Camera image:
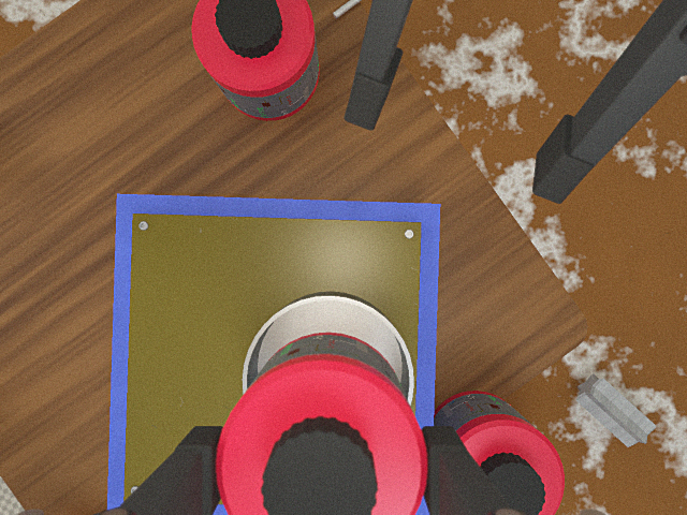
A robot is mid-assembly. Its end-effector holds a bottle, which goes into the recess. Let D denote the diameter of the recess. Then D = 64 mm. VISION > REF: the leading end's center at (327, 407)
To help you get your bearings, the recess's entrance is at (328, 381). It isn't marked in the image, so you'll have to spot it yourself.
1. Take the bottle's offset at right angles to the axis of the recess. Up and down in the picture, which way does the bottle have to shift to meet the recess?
Up
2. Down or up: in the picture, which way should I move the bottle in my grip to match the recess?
up
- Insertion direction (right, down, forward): [0.00, 0.00, 1.00]
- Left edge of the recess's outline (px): (246, 381)
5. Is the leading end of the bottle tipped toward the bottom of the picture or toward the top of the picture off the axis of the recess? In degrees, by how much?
0.0°
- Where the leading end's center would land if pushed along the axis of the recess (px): (329, 396)
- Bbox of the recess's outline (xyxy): [247, 300, 409, 462]
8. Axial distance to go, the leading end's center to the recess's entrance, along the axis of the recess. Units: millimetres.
Hard to tell when looking along the axis: about 2 to 25 mm. A side view would help.
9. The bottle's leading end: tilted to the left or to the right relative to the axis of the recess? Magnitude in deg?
0.0°
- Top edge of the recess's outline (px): (328, 300)
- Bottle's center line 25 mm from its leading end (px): (325, 429)
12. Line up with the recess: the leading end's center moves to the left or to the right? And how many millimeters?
0 mm
